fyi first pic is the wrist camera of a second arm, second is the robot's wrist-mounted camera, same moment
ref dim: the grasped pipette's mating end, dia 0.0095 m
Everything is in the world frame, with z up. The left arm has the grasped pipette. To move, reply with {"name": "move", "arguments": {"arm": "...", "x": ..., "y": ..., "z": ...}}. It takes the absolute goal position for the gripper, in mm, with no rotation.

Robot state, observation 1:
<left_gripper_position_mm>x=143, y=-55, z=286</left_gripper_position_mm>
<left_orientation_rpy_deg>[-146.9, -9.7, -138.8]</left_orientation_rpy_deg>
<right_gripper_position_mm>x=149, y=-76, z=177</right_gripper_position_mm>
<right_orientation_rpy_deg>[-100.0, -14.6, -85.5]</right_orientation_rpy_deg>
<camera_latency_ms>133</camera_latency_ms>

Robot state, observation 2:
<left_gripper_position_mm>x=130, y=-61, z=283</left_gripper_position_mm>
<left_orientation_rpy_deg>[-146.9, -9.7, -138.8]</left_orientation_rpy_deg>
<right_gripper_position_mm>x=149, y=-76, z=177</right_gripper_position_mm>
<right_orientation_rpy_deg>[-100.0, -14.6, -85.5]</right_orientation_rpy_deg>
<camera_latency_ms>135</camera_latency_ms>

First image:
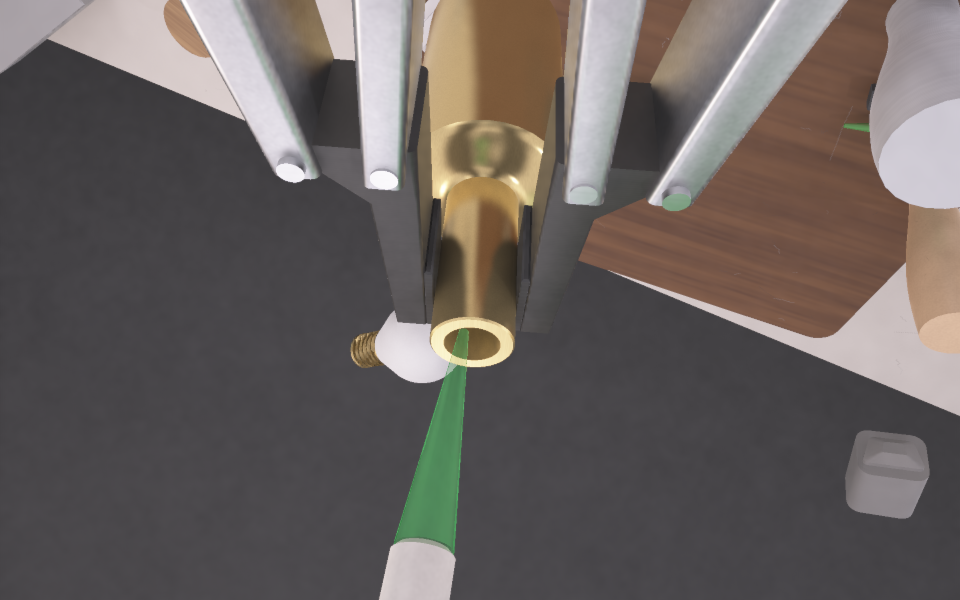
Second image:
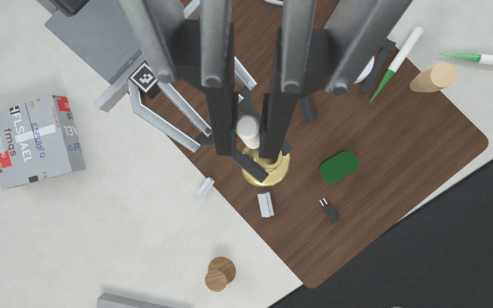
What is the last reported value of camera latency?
135 ms
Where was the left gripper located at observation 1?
x=143, y=-55, z=286
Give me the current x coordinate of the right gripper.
149
